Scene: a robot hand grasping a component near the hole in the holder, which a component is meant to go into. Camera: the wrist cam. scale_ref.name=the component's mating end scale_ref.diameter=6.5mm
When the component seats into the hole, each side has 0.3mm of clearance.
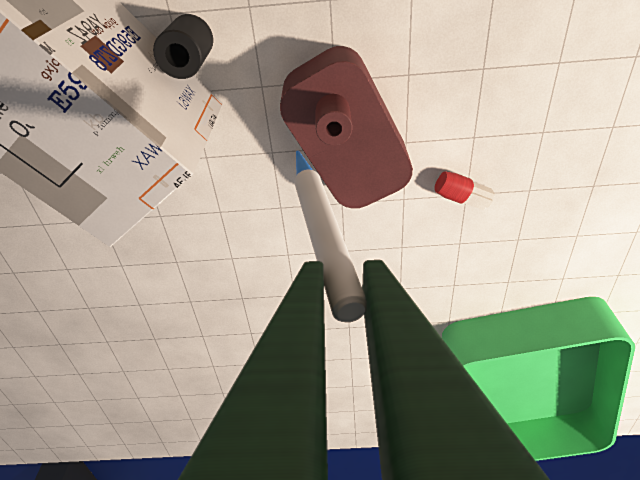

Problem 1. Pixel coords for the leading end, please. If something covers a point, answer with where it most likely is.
[297, 152]

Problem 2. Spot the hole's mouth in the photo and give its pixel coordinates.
[334, 129]

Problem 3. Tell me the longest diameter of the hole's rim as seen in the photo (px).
16 px

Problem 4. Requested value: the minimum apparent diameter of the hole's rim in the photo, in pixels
15 px

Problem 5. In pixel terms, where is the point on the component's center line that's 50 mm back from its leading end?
[327, 240]

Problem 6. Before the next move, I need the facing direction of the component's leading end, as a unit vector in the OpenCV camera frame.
[-0.19, -0.61, 0.77]

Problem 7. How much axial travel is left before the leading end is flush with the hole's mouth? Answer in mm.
45 mm

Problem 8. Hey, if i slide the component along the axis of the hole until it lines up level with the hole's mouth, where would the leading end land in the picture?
[300, 102]

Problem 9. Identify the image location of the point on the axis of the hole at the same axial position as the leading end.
[338, 182]

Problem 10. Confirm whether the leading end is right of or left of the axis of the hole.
left

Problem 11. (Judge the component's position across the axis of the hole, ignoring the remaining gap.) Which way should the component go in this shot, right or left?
It should go right.

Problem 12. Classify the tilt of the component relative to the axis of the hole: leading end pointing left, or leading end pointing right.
left

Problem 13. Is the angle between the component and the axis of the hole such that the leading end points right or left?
left

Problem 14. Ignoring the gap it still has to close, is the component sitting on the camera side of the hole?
Yes

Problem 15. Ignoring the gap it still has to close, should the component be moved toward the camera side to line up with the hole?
No
